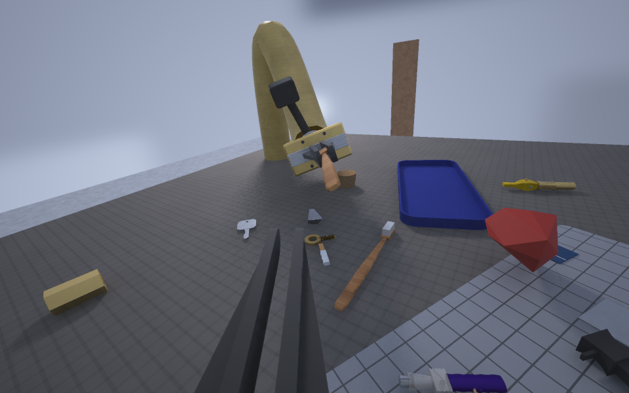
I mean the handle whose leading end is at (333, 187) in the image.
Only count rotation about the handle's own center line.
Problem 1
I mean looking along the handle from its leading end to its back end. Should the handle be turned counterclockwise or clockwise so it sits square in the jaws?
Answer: clockwise
